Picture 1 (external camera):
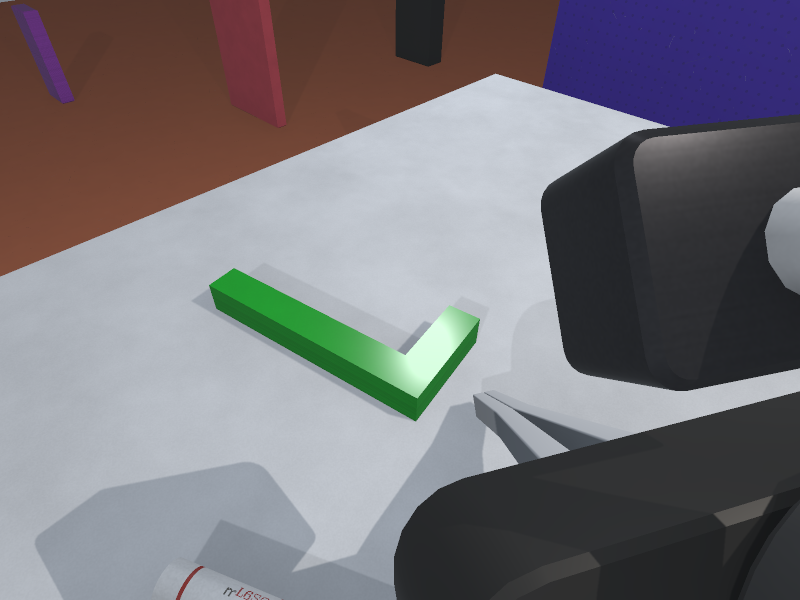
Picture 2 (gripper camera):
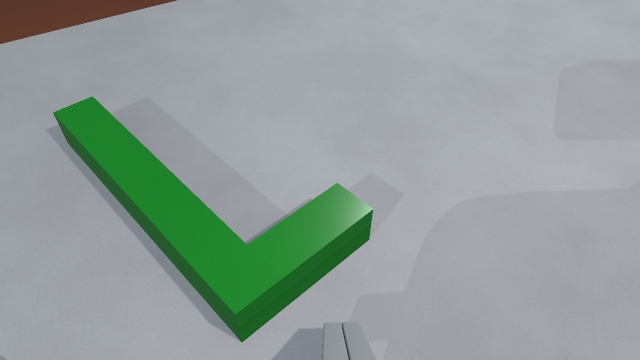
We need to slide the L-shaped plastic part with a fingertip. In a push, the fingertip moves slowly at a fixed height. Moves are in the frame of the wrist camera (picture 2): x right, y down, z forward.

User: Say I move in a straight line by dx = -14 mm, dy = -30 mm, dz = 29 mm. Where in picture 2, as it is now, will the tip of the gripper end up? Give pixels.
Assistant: [298, 226]

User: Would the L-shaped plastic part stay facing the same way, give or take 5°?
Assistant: No.

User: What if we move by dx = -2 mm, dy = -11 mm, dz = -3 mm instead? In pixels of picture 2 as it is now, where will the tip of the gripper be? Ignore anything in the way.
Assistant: [334, 304]

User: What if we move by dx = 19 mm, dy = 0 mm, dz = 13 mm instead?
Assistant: [401, 325]

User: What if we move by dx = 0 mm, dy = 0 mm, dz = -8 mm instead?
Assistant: [343, 349]
